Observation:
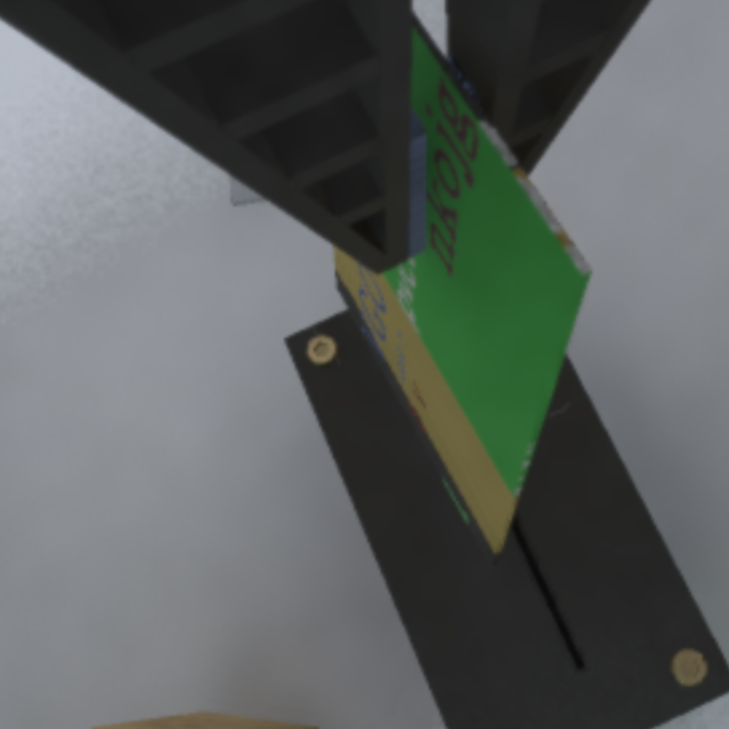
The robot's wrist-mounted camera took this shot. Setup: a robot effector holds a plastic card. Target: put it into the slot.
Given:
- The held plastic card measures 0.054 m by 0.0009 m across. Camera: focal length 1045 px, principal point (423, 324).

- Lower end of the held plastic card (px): (411, 418)
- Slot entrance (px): (504, 503)
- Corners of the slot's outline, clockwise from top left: (433, 362), (440, 359), (582, 660), (574, 663)
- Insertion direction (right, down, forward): [0.13, 0.30, 0.94]
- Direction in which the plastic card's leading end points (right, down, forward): [-0.03, 0.47, 0.88]

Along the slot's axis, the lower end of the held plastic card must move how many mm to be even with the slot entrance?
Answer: Can't tell exactly when looking along the axis: about 0 to 16 mm. A side view would settle it.
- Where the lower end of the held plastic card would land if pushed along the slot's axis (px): (414, 423)

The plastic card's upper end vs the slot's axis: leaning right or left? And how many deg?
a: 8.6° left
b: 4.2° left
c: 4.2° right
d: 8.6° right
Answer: d

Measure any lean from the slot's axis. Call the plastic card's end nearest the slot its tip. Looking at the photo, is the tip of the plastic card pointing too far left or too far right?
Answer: It's pointing too far left.

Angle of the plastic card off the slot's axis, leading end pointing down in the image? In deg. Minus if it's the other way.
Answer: 10.2

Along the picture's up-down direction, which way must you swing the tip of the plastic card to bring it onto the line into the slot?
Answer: Upward

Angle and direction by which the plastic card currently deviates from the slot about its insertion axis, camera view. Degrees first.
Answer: 4.1° counterclockwise

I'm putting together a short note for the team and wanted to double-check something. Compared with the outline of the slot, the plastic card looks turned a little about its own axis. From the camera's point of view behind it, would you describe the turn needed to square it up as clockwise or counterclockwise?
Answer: Clockwise

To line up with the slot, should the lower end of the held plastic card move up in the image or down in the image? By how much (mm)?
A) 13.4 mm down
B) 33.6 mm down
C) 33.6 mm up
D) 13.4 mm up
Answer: A

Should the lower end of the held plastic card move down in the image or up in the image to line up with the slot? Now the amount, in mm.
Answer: 13.4 mm down
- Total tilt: 13.4°
